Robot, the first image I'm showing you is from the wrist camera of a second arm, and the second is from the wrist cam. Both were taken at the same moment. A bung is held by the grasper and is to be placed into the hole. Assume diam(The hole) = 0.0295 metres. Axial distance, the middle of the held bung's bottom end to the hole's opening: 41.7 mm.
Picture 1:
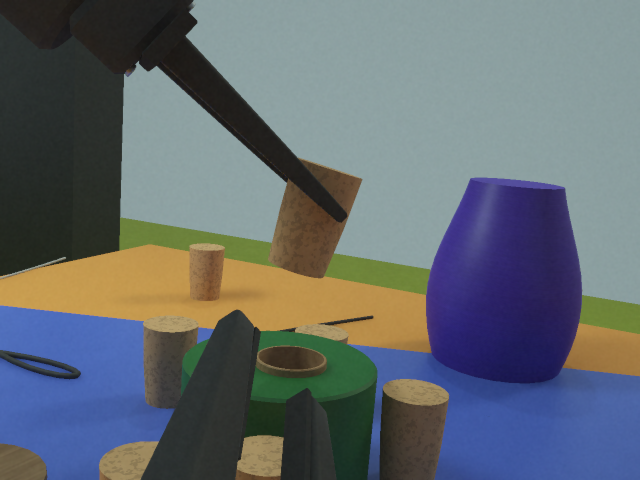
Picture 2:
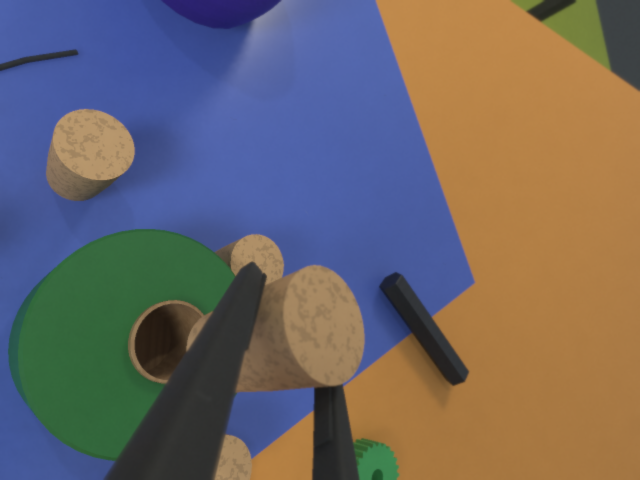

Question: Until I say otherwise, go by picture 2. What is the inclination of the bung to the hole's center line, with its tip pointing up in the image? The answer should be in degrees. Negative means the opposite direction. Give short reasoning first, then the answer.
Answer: Tip at (221, 350)
30 mm back along its center line: (286, 333)
If it were straight, that would be at (271, 353)
The difference has a component of 20.0 px up in the image
At about 3.8 px/mm, that's 20.0 / 3.8 = 5.3 mm
Its back end leans asin(5.3 / 30) = 10° that way, so its tip points down in the image
Answer: -10
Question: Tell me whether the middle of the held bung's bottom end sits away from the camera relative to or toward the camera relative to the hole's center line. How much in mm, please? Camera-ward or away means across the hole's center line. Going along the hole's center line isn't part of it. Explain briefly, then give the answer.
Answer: Picture 2: tip at (221, 350), hole at (173, 341)
Picture 1: tip at (295, 267), hole at (291, 357)
Let g be the gap along the axis, d the offset away from picture 2's camera, and s the offset downward in picture 2
s ≈ 2.9 mm
In picture 2 it looks 14.9 mm out along the axis: 0.34 g + 0.94 d - 0.02 s = 14.9
In picture 1 it looks 38.2 mm out along the axis: 0.94 g - 0.2 d - 0.28 s = 38.2
Solving: g = 41.7 mm, d = 0.8 mm
Answer: Away, 0.8 mm
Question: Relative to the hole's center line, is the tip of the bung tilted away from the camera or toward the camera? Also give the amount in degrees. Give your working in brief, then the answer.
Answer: If it were straight, the bung would be seen about 26° from end-on
It's seen about 36° from end-on
Its back end leans 36 - 26 = 10° away from the camera, so its tip points toward the camera
Answer: Toward, 10 deg
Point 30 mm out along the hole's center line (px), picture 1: (296, 292)
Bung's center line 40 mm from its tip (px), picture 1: (324, 179)
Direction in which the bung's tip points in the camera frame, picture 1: [-0.31, 0.94, 0.12]
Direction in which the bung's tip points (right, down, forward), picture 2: [-0.73, 0.31, 0.60]
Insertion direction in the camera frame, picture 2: [-0.62, 0.18, 0.77]
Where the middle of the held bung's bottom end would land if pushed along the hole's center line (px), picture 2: (175, 348)
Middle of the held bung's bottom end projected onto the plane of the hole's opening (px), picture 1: (289, 359)
